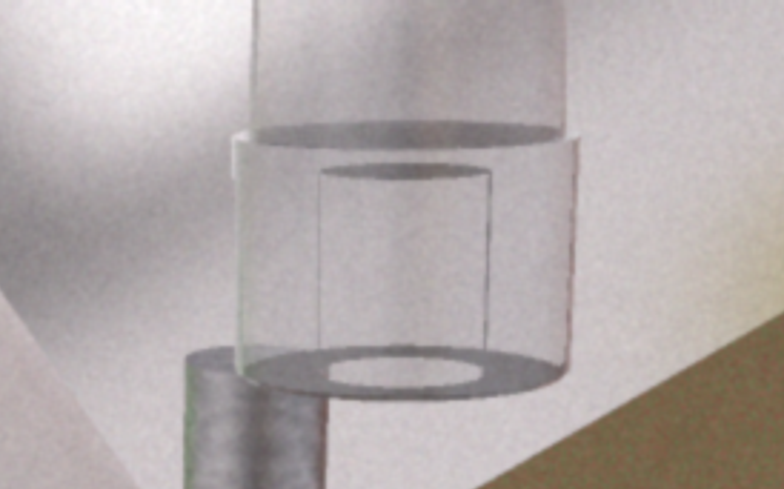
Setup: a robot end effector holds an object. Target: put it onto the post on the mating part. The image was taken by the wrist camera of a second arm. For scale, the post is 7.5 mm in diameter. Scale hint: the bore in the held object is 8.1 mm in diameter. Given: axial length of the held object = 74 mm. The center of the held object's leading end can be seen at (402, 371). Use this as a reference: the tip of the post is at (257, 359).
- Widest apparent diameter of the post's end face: 145 px
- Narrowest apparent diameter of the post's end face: 30 px
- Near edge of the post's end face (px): (254, 375)
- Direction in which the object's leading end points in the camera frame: [0.01, 0.93, 0.36]
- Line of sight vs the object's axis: 80°
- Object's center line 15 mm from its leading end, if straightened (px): (416, 47)
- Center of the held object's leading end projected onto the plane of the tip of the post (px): (401, 393)
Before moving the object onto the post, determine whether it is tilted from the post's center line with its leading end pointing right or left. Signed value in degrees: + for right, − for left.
1
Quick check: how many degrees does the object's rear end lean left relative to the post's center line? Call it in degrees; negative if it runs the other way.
1
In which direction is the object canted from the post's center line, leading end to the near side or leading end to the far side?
Near side
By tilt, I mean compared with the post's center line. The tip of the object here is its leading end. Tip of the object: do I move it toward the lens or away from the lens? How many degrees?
Away from the lens, 2°
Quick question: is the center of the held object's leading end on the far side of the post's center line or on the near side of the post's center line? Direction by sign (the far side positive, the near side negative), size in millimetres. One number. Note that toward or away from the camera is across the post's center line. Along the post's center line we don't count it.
-7
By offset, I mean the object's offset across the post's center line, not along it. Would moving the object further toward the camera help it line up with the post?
No
